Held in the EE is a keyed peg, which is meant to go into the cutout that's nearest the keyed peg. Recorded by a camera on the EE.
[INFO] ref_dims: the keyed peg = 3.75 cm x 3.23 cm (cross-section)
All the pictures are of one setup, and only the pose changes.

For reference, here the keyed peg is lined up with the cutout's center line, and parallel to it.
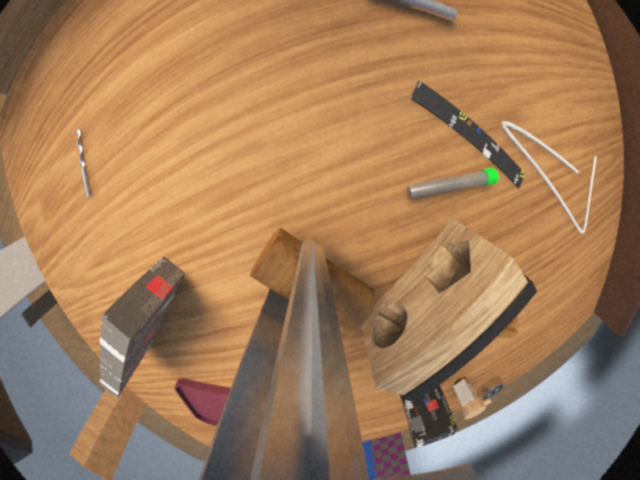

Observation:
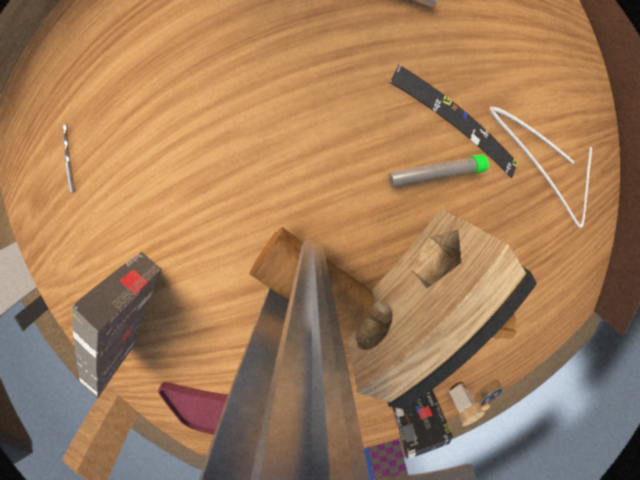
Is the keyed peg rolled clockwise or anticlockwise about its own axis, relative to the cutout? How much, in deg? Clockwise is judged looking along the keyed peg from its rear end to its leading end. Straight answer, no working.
clockwise, 2°
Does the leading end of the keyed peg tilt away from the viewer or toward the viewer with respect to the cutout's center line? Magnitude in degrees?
away, 1°
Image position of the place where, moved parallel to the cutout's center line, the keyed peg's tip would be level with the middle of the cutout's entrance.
(369, 317)
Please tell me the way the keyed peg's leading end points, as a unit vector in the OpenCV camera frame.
[0.78, 0.58, 0.21]

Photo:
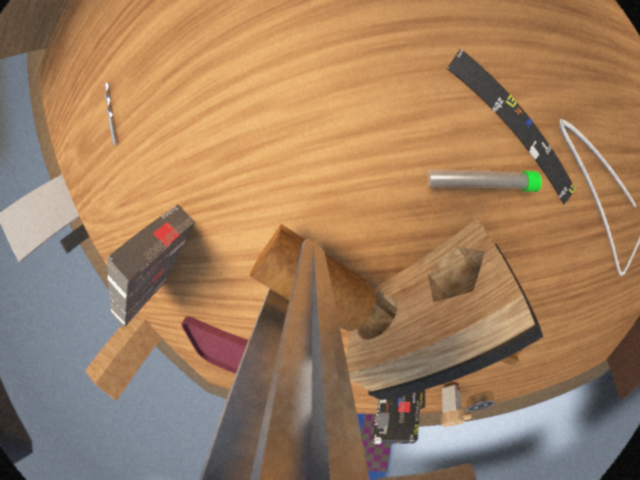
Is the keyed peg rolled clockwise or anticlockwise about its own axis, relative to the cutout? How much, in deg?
clockwise, 8°
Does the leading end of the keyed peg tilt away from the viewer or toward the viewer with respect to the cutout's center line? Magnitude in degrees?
away, 1°
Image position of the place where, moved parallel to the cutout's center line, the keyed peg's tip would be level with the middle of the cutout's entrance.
(371, 318)
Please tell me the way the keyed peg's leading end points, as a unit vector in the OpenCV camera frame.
[0.81, 0.55, 0.20]

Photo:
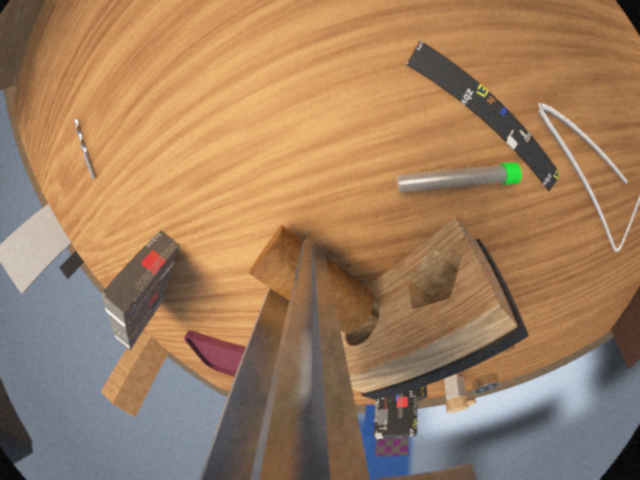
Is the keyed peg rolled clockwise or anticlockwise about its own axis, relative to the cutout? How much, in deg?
clockwise, 3°
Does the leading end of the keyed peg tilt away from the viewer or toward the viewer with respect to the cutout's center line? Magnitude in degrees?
0°
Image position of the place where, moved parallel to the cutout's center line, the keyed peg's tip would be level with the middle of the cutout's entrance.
(366, 316)
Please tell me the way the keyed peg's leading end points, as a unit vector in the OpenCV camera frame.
[0.78, 0.59, 0.20]

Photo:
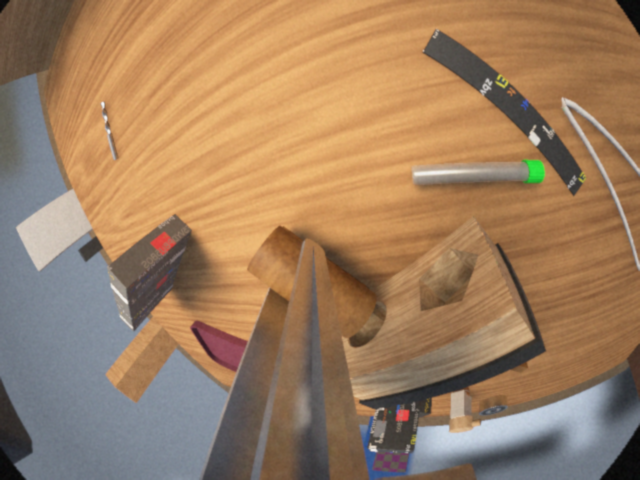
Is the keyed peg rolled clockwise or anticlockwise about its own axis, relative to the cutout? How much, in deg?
clockwise, 1°
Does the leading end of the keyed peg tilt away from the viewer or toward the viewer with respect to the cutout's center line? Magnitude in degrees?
toward, 7°
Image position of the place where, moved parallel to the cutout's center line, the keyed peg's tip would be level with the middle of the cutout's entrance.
(369, 322)
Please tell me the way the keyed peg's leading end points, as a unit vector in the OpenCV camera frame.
[0.81, 0.59, 0.00]

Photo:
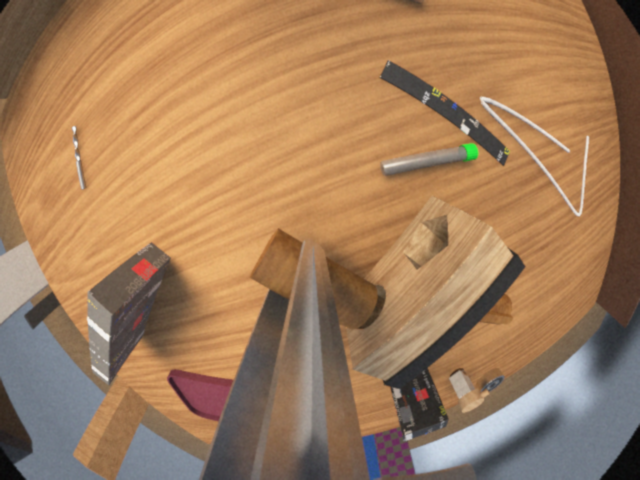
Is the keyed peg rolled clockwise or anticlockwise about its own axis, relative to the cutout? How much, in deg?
anticlockwise, 2°
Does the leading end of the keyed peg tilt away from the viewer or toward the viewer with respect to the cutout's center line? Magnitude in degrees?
toward, 1°
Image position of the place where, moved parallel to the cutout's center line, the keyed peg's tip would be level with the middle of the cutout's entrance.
(370, 311)
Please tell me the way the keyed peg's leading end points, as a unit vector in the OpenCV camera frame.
[0.84, 0.51, 0.18]

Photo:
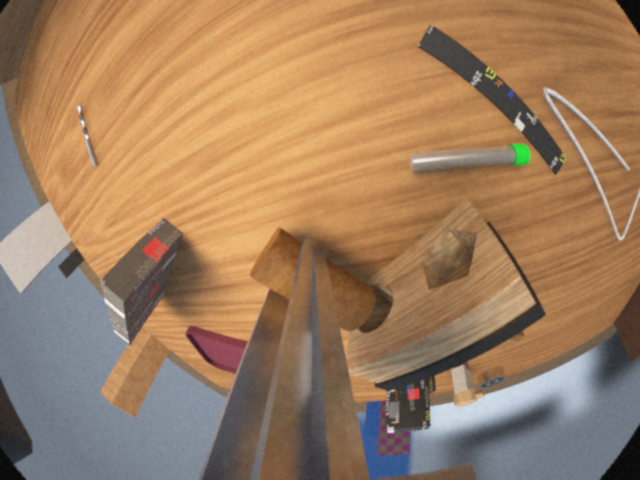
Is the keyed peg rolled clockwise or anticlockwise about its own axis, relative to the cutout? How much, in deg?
anticlockwise, 3°
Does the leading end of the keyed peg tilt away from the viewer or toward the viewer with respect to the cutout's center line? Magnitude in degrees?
0°
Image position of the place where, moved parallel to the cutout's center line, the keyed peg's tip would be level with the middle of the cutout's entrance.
(367, 313)
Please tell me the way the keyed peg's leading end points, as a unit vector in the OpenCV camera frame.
[0.81, 0.55, 0.21]

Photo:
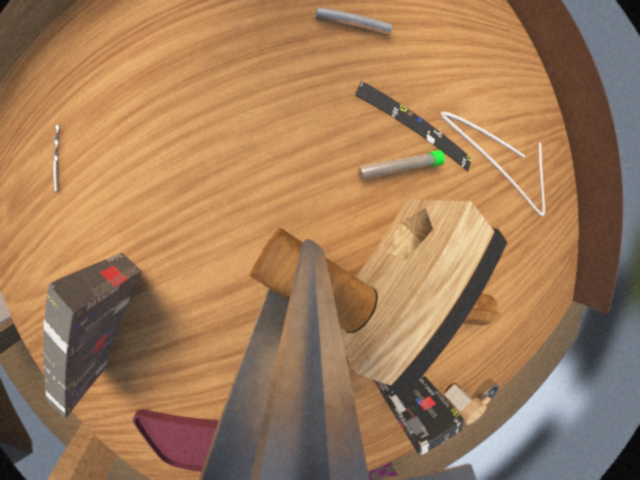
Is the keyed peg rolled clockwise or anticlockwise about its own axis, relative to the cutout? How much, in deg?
0°
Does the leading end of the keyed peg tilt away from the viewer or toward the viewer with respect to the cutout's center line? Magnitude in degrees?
0°
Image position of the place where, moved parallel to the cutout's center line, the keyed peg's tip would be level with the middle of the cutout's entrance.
(358, 308)
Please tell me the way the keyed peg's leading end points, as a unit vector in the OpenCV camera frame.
[0.81, 0.55, 0.20]
